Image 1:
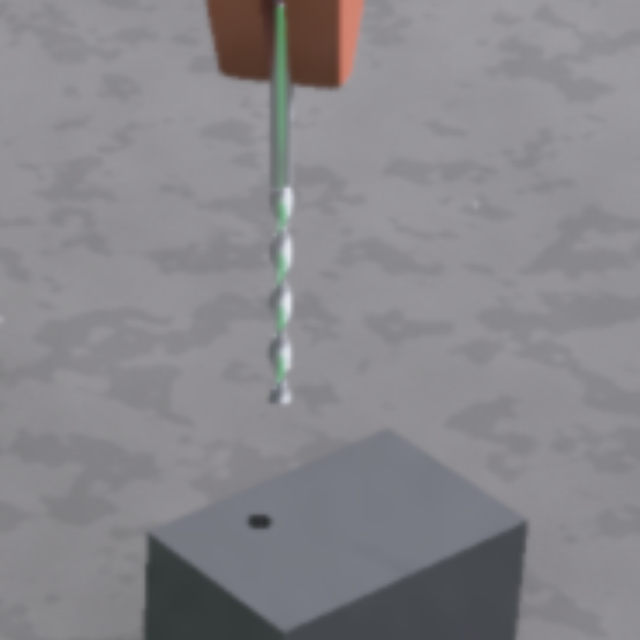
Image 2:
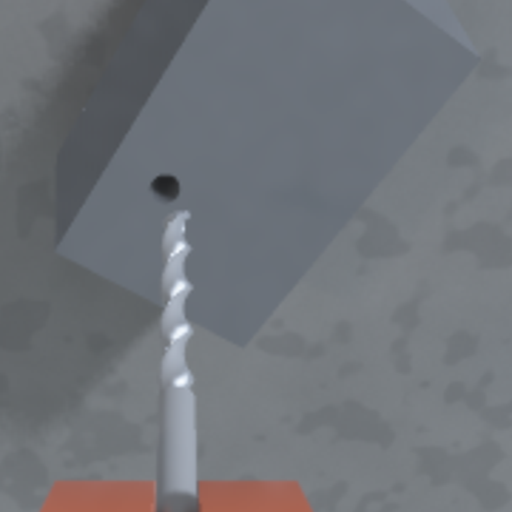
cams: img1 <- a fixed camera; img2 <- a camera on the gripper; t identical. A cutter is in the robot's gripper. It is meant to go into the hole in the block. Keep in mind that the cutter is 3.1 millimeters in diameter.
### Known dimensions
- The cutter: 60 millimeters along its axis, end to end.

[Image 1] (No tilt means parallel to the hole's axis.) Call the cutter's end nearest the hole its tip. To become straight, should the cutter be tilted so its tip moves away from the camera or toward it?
It should be tilted so its tip moves away from the camera.

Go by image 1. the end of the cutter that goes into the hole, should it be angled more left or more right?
left

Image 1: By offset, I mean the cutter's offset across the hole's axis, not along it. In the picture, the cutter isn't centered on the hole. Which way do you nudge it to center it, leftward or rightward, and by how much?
Leftward, 1.7 mm

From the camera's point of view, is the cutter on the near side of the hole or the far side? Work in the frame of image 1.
The far side.

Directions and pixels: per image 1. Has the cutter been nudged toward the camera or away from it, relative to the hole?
Away from it

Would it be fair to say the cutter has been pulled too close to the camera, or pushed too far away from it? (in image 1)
pushed
